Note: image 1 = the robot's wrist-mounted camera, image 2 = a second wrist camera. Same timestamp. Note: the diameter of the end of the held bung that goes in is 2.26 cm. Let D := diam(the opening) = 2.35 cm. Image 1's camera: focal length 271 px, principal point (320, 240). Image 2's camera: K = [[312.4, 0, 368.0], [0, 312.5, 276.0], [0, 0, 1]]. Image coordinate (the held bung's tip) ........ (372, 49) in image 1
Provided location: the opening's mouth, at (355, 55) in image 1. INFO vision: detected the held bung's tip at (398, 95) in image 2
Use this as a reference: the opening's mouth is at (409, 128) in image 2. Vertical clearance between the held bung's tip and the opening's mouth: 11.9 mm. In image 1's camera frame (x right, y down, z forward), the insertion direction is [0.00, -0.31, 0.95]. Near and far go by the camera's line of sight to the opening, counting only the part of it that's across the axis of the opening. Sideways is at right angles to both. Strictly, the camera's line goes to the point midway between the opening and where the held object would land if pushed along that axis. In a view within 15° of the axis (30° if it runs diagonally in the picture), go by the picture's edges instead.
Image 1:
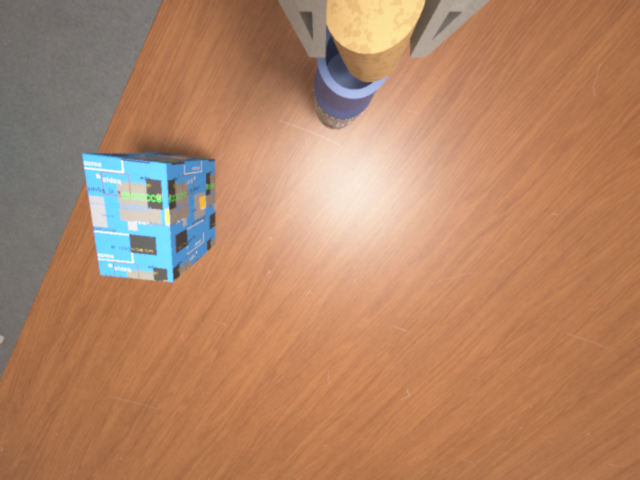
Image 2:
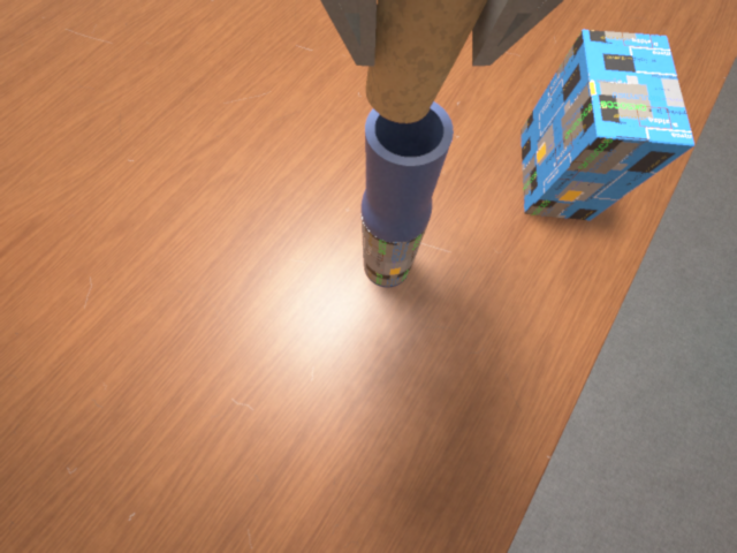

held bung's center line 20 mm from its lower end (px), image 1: (372, 22)
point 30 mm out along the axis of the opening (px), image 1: (368, 20)
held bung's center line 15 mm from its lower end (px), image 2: (414, 46)
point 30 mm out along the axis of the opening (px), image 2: (424, 36)
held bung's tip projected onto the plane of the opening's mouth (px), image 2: (395, 125)
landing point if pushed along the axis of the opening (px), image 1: (367, 59)
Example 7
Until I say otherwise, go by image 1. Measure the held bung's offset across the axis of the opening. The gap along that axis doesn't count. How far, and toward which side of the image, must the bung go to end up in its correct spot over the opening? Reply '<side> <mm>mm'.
left 4.7mm
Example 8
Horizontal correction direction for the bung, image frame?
left
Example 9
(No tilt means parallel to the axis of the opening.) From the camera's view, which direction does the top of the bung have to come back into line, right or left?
Right
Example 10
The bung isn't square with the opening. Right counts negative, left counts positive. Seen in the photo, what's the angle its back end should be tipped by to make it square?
-10°
